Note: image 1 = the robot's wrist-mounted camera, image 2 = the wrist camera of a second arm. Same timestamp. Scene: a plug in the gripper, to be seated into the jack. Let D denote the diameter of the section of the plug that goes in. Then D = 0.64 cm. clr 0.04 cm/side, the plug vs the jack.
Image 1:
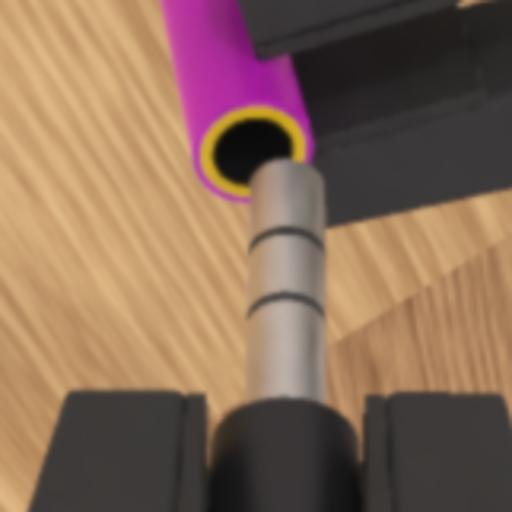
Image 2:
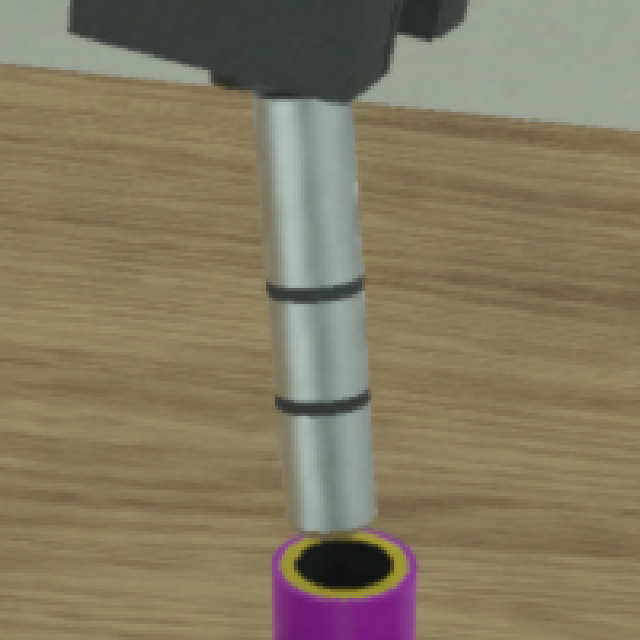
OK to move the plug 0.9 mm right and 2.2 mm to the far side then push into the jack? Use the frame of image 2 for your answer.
Not yet. Tilt the plug's back end 4 degrees right and 10 degrees to the near side, pivoting on its tip. Then make that move, and guide it straight in.
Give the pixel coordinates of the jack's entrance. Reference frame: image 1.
(253, 152)
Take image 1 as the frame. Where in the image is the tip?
(287, 181)
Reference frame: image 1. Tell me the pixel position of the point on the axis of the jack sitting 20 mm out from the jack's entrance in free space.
(288, 296)
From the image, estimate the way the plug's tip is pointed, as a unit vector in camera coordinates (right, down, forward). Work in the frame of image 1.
[0.00, -0.78, 0.62]
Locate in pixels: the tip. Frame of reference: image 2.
(331, 528)
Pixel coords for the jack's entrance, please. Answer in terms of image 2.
(344, 564)
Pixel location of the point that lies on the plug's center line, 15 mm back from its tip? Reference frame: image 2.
(316, 313)
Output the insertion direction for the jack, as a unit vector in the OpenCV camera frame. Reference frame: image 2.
[-0.02, 0.79, 0.62]
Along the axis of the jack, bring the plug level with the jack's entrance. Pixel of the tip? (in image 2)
(332, 580)
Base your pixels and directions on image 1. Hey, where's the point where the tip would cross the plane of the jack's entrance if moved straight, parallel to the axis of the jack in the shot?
(279, 152)
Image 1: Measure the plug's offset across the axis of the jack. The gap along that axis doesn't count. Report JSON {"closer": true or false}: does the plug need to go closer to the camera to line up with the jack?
{"closer": true}
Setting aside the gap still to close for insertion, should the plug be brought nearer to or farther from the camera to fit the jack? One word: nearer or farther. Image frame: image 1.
nearer
